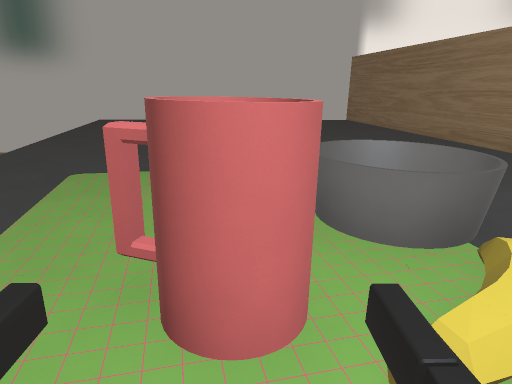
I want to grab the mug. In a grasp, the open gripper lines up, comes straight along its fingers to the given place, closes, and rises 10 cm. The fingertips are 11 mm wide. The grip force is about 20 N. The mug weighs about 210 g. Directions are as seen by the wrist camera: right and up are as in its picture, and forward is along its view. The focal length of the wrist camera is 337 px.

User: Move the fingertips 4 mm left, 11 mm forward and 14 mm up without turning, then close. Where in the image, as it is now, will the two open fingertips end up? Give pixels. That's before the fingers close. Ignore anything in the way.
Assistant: (53, 248) and (342, 249)

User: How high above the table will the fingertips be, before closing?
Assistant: 53 mm

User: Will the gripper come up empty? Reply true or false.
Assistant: true

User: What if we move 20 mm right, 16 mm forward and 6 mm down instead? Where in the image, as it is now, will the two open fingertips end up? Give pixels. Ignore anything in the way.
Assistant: (137, 305) and (410, 304)

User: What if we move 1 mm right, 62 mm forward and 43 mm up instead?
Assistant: (131, 166) and (325, 168)
